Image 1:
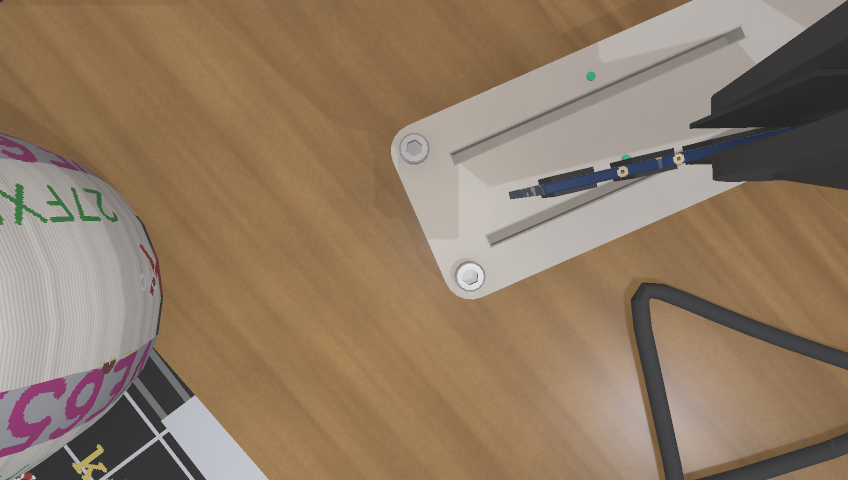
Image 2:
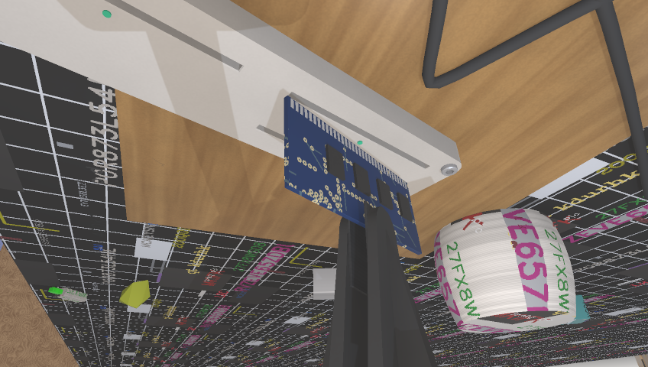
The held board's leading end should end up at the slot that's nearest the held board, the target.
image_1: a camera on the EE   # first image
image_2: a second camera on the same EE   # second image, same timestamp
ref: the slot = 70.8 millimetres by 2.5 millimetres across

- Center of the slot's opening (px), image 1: [634, 177]
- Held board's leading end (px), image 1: [671, 158]
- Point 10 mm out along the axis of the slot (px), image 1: [654, 172]
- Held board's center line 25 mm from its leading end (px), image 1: [748, 141]
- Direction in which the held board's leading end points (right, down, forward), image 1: [0.00, -0.06, 1.00]
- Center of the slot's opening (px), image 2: [368, 136]
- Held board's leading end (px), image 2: [355, 147]
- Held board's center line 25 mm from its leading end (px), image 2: [364, 208]
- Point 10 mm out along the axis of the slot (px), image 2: [370, 158]
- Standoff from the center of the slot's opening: 6.9 mm
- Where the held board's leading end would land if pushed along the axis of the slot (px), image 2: [354, 131]
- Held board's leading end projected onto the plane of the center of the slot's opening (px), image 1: [656, 162]
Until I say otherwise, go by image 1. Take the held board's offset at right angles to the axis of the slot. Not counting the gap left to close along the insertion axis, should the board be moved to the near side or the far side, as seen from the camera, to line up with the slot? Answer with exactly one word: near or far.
near
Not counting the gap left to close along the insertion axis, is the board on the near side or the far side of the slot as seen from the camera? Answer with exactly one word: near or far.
far
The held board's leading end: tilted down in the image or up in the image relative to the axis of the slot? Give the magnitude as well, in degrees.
Up, 2°
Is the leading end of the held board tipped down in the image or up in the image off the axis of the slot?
Up
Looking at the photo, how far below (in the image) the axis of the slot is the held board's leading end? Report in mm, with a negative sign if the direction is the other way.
-1.9
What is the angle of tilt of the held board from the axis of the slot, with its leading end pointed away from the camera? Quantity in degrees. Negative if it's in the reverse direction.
1
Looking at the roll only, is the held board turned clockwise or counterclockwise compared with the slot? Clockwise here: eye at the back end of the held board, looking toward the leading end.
Clockwise
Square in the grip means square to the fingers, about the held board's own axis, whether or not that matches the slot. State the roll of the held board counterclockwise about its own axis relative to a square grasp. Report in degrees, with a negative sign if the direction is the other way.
12
